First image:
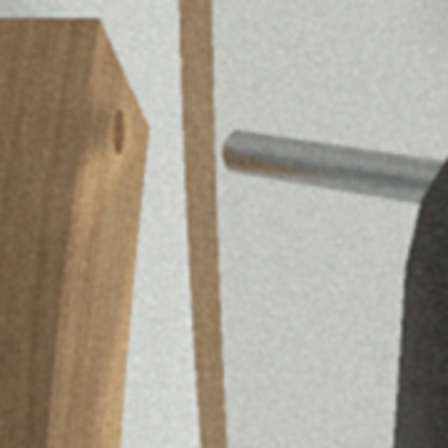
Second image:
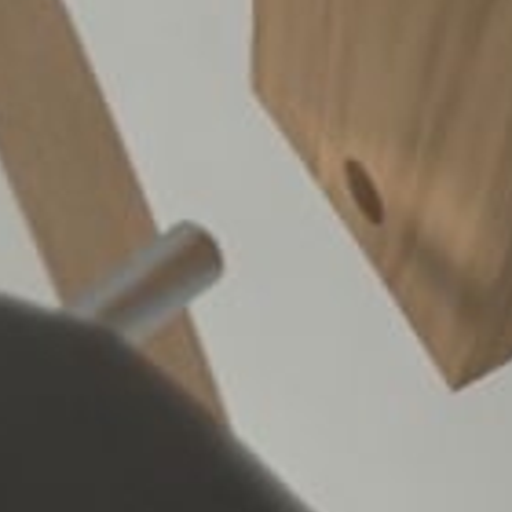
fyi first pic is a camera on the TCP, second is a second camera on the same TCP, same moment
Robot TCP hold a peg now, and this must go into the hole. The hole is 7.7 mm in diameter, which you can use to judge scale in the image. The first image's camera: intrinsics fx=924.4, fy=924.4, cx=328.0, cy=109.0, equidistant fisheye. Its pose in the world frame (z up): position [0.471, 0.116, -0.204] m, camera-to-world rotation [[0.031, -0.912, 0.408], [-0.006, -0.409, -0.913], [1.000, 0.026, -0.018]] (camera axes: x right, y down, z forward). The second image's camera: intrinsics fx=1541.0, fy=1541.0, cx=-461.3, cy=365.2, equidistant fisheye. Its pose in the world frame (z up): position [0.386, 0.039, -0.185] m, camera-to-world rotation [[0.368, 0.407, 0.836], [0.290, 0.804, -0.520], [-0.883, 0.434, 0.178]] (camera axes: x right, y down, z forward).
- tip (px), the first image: (229, 150)
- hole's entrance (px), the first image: (119, 132)
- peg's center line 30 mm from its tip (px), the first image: (401, 177)
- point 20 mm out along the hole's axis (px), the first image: (236, 136)
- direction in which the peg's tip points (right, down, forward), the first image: [-0.93, -0.13, 0.35]
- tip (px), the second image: (204, 247)
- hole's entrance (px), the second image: (363, 192)
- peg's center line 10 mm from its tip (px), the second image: (135, 297)
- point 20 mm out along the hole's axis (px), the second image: (202, 274)
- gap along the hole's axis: 18.8 mm
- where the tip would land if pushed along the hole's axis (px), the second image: (356, 169)
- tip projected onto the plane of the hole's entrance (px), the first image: (120, 146)
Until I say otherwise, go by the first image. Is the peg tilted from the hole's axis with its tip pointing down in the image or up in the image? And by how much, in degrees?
up, 6.6 deg
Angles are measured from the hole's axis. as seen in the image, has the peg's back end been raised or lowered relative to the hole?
it's been lowered.
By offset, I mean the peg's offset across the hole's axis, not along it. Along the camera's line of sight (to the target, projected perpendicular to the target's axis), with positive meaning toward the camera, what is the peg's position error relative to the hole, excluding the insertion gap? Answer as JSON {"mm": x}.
{"mm": -1.0}
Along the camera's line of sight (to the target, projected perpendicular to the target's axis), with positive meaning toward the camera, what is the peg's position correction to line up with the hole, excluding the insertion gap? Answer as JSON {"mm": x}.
{"mm": 1.0}
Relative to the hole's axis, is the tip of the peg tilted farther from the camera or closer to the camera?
farther
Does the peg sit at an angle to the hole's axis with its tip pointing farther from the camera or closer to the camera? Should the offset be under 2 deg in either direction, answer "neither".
farther
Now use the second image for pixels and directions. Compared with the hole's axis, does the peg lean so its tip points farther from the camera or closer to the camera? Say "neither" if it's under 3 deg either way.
farther
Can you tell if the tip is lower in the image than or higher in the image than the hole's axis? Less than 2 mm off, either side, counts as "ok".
higher
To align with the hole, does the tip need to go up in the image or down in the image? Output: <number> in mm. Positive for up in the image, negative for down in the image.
-2.4
